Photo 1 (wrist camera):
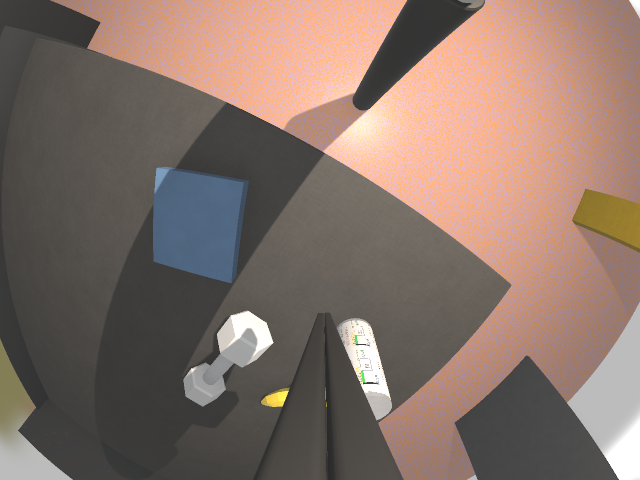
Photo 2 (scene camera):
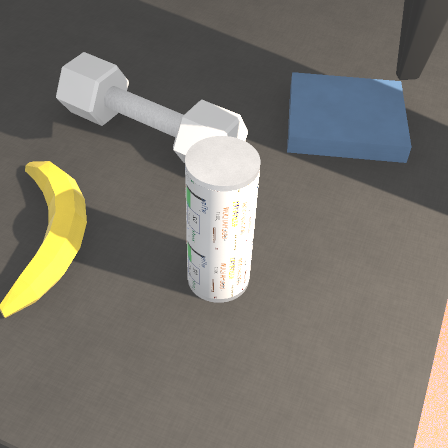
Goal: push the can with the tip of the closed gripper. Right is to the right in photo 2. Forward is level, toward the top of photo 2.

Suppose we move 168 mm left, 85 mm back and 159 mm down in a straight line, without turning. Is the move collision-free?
No
